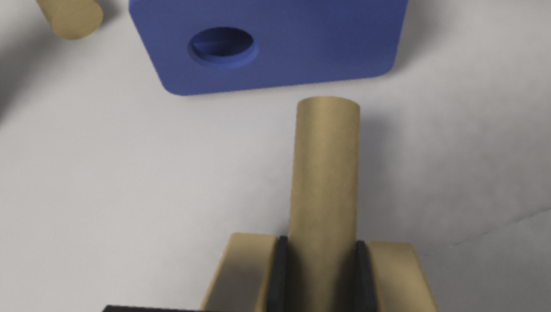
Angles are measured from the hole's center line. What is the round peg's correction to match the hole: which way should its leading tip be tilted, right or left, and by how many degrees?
Left, 9 degrees
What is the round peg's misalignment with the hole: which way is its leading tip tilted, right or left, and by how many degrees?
Right, 9 degrees
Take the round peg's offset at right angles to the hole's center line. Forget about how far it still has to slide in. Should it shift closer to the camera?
Yes
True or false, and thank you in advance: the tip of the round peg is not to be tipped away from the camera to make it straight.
False
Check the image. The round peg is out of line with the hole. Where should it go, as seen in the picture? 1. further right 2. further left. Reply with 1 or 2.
2
